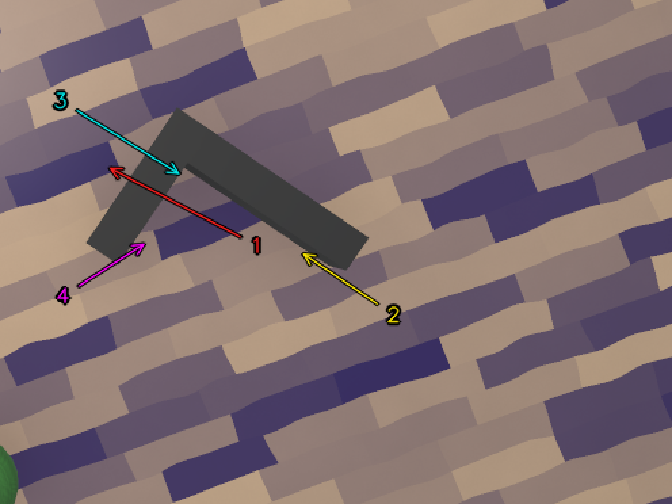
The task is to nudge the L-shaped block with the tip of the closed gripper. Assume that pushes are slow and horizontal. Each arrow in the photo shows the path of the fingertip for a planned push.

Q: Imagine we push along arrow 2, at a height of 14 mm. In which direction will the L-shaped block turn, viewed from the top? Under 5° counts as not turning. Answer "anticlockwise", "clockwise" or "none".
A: none
